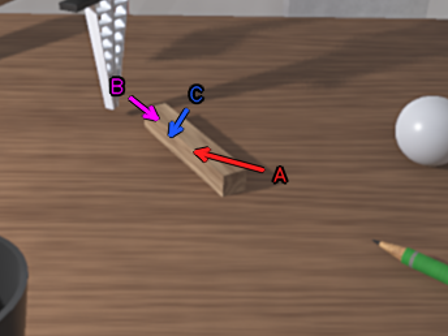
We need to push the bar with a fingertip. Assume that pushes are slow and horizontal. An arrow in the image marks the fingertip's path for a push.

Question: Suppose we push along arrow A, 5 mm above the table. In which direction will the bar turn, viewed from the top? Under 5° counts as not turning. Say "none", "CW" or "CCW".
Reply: CW
